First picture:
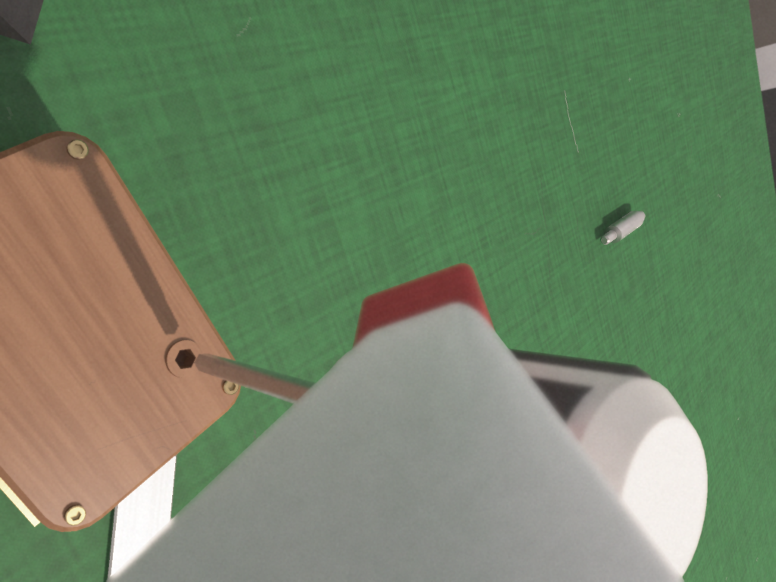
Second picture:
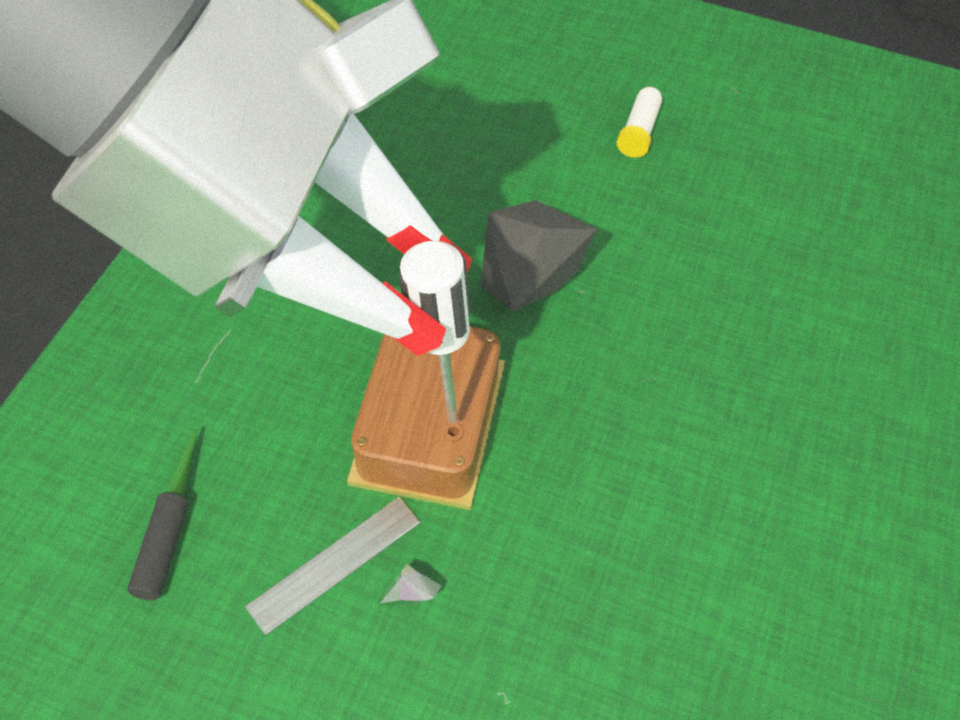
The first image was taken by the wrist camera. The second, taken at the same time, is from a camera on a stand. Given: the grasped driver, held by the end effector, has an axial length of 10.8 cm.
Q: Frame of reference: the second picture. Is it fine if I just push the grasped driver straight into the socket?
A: Not yet. Tilt the grasped driver's back end 4° to the right, pivoting on its leading end. Twist it 4° anticlockwise, as seen from its back end. Then push it straight in.
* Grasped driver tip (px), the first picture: [203, 361]
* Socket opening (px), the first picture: [185, 358]
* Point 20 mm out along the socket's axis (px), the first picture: [224, 365]
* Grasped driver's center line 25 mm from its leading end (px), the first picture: [251, 376]
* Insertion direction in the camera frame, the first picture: [-0.67, 0.01, 0.74]
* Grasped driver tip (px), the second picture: [453, 419]
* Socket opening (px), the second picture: [453, 431]
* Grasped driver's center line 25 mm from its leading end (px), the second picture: [448, 388]
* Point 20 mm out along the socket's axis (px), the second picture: [453, 408]
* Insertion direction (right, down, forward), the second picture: [-0.02, 0.55, 0.83]
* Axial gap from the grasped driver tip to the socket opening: 10.0 mm
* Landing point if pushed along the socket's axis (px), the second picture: [452, 431]
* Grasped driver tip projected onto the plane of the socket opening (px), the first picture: [184, 358]
